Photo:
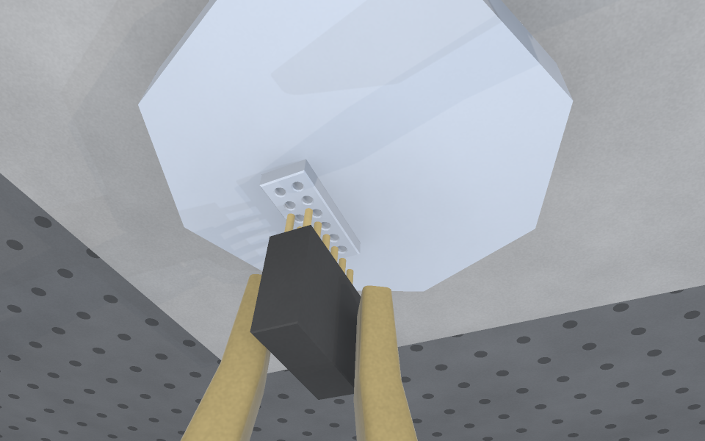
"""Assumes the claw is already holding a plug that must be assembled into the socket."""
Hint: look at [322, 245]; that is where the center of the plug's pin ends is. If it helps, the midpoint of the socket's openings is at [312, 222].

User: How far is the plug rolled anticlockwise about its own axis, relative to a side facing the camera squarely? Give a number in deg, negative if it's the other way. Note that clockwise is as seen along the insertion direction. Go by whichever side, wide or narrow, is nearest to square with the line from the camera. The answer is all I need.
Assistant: 30
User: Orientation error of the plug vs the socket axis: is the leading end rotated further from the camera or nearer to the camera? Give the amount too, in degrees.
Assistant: 0°
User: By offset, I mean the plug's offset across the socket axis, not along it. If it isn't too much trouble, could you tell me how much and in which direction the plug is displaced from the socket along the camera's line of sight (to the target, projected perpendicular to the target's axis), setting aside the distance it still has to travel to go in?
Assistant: 4.7 mm away from the camera
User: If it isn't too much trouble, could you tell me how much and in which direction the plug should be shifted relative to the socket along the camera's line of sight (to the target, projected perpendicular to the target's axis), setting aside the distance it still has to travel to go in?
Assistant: 4.7 mm toward the camera
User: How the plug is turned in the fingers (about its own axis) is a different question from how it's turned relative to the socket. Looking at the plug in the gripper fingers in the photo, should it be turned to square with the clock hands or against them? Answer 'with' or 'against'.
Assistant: with
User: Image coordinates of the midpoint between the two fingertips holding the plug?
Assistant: [319, 299]
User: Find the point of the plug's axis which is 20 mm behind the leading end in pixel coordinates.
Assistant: [315, 306]
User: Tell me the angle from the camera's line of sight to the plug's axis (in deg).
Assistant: 48
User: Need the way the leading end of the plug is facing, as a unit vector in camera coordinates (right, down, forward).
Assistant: [0.04, -0.71, 0.70]
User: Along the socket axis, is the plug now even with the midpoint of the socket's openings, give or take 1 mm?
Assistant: No
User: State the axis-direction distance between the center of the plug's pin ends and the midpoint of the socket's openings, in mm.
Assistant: 3.4
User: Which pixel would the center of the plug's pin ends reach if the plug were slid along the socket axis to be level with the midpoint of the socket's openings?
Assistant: [323, 235]
